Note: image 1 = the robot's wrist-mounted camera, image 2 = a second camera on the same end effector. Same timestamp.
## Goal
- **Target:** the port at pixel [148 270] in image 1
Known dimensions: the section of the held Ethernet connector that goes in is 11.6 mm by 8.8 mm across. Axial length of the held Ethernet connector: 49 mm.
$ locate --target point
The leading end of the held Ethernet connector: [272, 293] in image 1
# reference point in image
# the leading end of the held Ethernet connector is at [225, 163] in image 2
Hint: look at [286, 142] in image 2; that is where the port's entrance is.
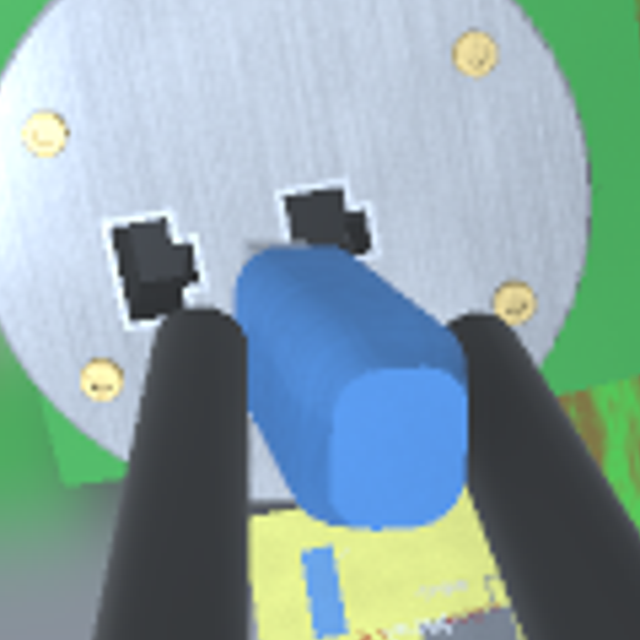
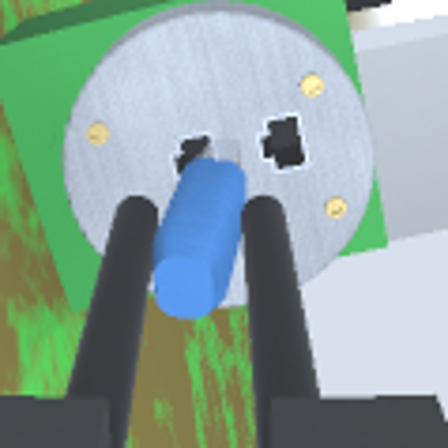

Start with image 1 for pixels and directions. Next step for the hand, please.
Tilt the held Ethernet connector's back end 8.3 degrees left and 6.7 degrees farther from the camera, pivoting on its tip. Roll it 13.1 degrees counterclockwise, as seen from its back end. Move the held Ethernet connector 14 mm left and 2 mm farther from the camera. Then slide it straight in.
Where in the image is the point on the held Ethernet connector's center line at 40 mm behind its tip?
[365, 409]
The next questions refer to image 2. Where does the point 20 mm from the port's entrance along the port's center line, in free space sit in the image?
[294, 172]
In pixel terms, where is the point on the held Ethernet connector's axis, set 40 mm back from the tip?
[193, 259]
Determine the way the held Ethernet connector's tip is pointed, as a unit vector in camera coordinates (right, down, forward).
[0.15, -0.49, 0.86]
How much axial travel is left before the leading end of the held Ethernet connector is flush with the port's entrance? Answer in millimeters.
10 mm
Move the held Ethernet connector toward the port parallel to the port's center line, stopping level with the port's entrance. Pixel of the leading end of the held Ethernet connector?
[224, 148]
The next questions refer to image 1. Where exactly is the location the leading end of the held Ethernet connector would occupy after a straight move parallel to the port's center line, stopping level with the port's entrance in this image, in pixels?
[270, 265]
